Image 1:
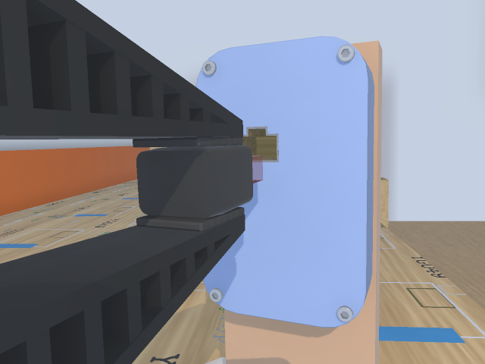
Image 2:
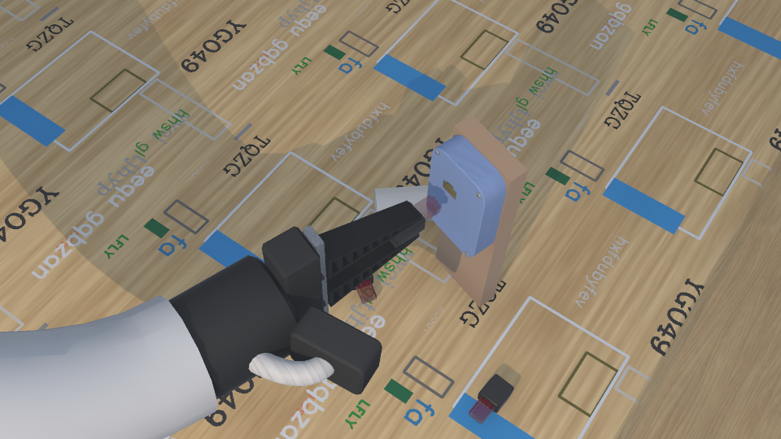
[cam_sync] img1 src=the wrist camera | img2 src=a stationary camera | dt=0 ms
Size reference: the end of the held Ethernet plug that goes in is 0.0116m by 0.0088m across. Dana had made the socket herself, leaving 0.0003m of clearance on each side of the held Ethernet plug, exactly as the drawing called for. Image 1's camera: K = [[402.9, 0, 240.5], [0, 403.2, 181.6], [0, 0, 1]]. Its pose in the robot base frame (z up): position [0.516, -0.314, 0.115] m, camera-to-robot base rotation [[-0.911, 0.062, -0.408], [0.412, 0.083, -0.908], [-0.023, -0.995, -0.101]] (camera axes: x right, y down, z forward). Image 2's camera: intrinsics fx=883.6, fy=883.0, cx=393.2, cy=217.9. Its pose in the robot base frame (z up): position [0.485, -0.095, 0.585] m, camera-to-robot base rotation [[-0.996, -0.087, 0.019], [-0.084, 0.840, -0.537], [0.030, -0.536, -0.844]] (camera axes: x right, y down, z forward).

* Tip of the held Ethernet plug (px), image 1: (243, 167)
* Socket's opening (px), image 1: (257, 148)
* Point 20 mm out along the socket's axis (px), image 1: (228, 150)
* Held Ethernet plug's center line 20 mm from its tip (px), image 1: (208, 175)
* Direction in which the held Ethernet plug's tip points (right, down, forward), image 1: [0.40, -0.12, 0.91]
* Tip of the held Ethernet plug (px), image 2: (435, 203)
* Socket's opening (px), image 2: (449, 189)
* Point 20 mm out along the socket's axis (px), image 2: (425, 204)
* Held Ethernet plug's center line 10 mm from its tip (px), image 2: (423, 211)
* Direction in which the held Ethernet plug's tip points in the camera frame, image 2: [0.79, -0.51, 0.33]
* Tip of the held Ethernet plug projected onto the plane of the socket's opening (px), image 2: (449, 194)
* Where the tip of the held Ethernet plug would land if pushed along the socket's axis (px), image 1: (258, 164)
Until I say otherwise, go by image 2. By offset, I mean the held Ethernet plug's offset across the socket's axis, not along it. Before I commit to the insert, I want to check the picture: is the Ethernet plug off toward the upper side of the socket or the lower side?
It's off toward the lower side in the picture.
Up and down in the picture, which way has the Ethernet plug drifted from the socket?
Down
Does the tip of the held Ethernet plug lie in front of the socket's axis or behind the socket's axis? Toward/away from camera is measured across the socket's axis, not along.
Behind
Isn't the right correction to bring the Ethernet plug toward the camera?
Yes
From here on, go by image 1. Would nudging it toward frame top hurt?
No
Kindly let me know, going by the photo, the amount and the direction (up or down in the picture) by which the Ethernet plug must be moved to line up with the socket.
Up, 5.0 mm
